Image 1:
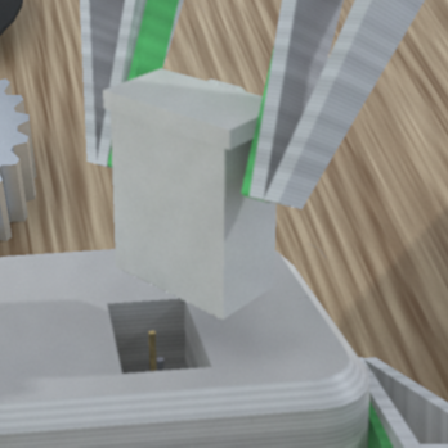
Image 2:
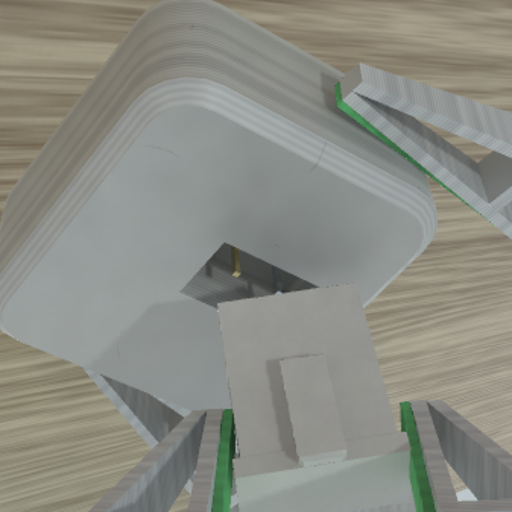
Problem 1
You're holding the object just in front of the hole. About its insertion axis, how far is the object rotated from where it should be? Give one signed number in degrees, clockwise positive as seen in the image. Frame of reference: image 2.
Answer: -39°
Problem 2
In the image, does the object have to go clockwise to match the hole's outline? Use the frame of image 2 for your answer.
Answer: Yes.
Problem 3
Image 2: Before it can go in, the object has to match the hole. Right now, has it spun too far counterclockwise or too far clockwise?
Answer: counterclockwise
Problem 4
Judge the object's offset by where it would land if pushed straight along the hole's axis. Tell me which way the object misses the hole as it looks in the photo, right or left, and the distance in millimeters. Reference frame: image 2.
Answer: Right, 3.1 millimeters
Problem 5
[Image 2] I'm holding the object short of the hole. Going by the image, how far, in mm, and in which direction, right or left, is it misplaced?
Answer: 3.1 mm, right
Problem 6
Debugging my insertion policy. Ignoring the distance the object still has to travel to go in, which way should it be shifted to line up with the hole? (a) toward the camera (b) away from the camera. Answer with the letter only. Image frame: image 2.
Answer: b
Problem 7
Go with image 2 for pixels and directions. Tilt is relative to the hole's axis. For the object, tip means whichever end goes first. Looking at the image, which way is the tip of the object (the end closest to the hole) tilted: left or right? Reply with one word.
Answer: left
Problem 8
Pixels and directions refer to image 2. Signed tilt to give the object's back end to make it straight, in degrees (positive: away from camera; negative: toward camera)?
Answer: -4°
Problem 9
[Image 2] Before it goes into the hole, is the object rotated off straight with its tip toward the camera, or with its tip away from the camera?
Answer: It's rotated with its tip toward the camera.
